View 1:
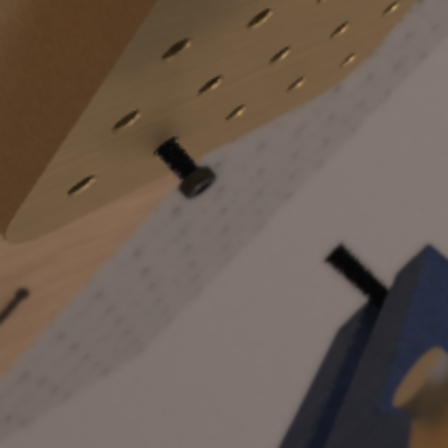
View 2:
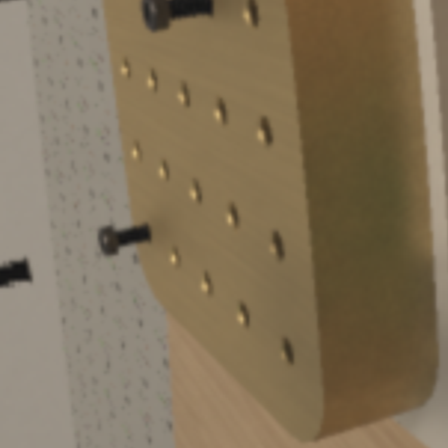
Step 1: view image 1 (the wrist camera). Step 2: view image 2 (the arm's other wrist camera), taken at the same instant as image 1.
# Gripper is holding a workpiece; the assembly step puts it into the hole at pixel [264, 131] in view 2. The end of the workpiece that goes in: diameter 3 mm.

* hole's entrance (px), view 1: (127, 121)
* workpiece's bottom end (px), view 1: (332, 251)
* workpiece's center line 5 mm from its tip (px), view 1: (366, 283)
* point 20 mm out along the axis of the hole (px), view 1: (245, 253)
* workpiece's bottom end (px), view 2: (29, 269)
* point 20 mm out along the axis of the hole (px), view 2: (82, 168)
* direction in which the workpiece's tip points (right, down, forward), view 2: [0.96, -0.20, 0.18]
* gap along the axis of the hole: 26.8 mm
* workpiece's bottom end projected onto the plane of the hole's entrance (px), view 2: (271, 215)
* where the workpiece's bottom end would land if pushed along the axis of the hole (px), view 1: (167, 67)
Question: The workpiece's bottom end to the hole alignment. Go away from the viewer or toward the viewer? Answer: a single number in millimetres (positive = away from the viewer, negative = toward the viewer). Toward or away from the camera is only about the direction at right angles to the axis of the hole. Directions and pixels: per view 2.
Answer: -3.4
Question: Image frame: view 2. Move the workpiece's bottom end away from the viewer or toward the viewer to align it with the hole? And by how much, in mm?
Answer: toward, 3.4 mm
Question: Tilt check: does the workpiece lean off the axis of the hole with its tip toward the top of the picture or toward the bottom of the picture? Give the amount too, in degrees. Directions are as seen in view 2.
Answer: up, 2°
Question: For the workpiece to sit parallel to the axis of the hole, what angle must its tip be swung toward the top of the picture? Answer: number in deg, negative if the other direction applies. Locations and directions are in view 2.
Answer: -2
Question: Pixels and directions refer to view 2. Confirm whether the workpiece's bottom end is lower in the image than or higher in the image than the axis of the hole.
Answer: lower
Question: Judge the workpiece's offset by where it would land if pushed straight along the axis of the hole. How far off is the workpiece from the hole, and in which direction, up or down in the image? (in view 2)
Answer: 9.0 mm down
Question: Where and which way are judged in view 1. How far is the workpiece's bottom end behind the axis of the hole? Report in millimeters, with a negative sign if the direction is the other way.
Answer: -6.7
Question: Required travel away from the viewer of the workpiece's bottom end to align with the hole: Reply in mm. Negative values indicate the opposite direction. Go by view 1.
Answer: 6.7
